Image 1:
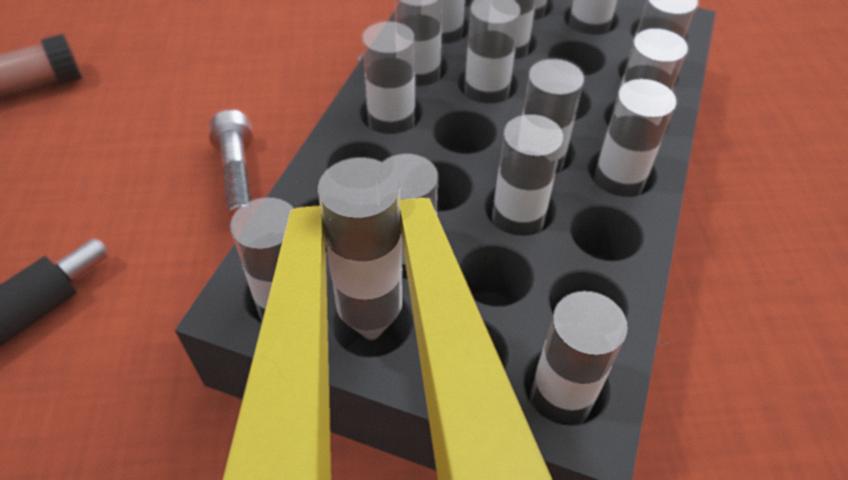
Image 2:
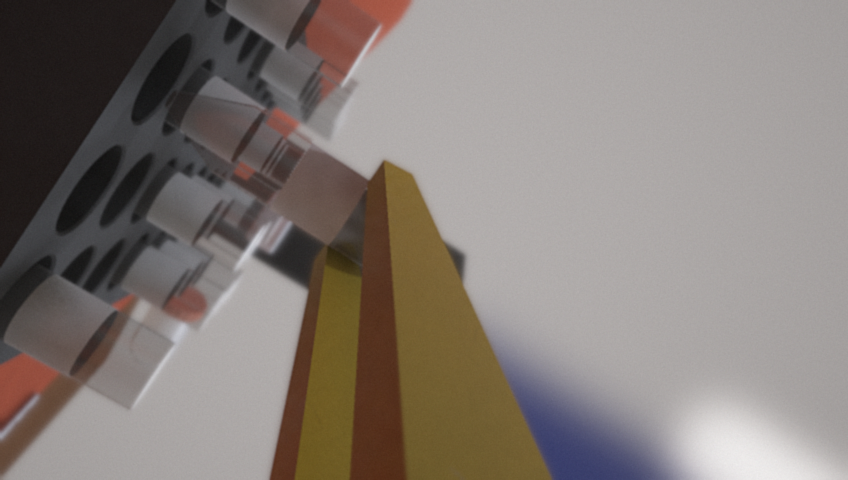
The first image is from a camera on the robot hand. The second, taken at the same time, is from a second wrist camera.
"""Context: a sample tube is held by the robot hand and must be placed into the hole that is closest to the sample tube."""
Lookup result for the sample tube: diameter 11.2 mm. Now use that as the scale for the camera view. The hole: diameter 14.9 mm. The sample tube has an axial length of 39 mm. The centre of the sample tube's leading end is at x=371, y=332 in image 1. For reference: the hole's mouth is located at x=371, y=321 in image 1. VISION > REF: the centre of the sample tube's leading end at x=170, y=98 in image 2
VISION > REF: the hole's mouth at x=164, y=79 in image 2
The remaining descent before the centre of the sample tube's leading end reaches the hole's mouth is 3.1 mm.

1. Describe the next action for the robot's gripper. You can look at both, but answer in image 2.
Shift the sample tube 2 mm up in the image and 4 mm away from the camera. Then guide it straight in.
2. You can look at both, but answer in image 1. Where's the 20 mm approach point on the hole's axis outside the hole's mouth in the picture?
x=365, y=258
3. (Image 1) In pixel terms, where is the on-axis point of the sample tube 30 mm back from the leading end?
x=362, y=226
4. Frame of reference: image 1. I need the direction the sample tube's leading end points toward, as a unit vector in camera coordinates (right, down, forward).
[-0.02, 0.62, 0.78]
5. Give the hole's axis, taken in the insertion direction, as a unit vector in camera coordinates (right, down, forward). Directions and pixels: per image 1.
[-0.01, 0.62, 0.79]
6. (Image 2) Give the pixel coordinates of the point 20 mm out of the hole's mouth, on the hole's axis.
x=285, y=157
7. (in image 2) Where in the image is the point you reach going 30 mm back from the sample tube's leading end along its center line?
x=354, y=216
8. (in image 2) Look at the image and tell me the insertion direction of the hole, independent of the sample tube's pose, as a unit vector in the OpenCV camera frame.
[-0.83, -0.53, -0.17]
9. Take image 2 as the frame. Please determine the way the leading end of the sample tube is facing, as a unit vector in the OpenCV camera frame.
[-0.83, -0.53, -0.18]
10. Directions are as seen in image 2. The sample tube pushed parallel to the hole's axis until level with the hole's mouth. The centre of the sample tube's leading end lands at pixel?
x=150, y=85
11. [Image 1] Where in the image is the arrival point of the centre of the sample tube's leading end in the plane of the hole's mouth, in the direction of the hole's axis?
x=372, y=341
